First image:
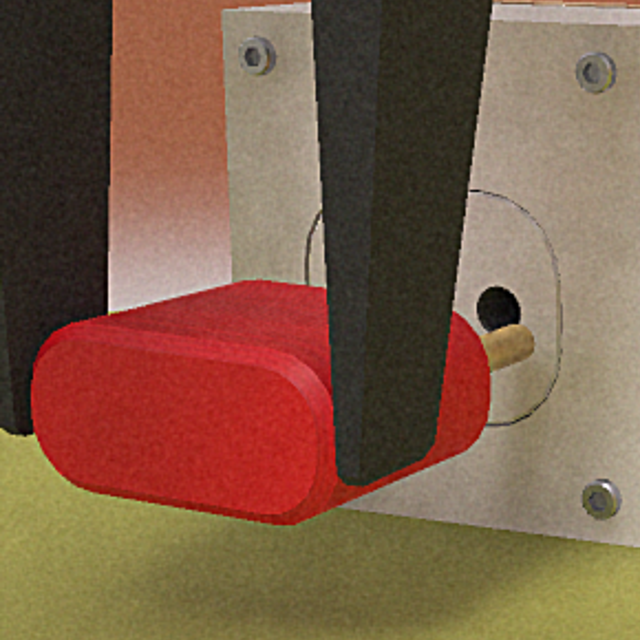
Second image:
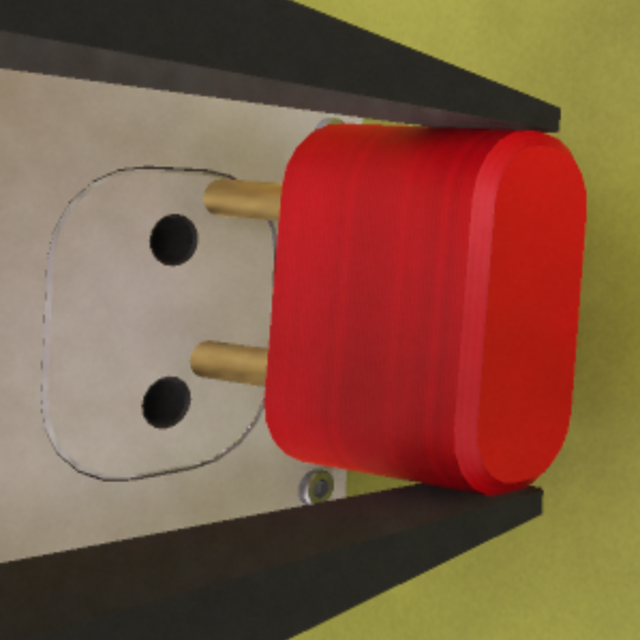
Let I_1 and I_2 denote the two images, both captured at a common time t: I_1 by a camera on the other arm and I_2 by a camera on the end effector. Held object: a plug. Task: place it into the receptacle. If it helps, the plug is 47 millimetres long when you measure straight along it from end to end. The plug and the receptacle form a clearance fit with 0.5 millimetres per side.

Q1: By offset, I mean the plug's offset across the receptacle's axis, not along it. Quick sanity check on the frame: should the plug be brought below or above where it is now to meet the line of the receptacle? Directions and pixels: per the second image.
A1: Below
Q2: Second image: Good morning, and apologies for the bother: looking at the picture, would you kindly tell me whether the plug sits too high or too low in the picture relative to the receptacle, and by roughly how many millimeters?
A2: Too high, by 5.4 mm
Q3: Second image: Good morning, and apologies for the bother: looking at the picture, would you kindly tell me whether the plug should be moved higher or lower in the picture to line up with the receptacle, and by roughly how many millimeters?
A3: Lower, by 5.4 mm
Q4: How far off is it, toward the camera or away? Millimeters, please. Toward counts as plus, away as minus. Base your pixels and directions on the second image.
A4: -1.5 mm
